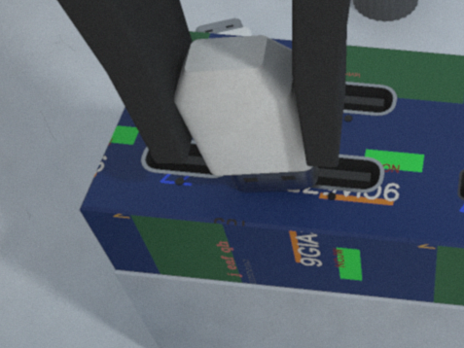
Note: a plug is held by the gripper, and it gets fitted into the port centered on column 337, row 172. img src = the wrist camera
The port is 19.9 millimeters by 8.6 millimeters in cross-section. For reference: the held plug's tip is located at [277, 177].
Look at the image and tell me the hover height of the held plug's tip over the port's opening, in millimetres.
1.3
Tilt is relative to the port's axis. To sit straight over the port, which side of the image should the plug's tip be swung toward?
Left
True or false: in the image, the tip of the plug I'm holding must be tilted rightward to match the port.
False
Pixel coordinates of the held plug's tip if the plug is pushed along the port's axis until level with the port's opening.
[277, 181]
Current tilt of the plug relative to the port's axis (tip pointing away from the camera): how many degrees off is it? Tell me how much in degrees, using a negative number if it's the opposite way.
-2
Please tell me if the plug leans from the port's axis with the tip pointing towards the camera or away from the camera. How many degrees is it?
2 deg towards
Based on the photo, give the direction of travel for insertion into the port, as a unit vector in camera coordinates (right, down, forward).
[-0.02, 0.57, 0.82]
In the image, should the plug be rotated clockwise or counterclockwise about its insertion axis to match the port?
clockwise
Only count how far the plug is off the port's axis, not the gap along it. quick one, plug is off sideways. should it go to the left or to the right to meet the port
to the right
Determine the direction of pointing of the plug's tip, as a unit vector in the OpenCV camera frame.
[0.10, 0.58, 0.81]
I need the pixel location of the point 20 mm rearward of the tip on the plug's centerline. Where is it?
[252, 118]
